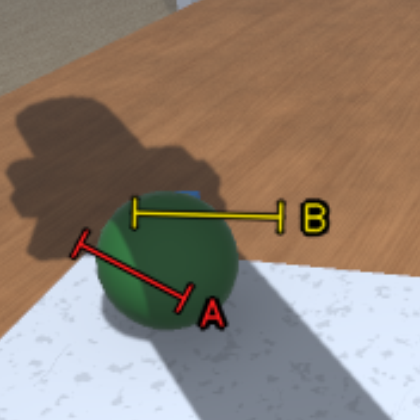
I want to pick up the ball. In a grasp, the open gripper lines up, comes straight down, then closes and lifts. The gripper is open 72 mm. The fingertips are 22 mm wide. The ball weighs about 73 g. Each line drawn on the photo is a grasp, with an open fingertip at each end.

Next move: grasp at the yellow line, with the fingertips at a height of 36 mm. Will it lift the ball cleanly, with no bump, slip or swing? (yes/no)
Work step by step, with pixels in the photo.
Open fingertips: (134, 212) and (280, 217)
Way in: clear.
The fingers overlap it by 16 mm from their tips.
They meet a corner or a slope.
That's too steep for friction to hold.
Answer: no
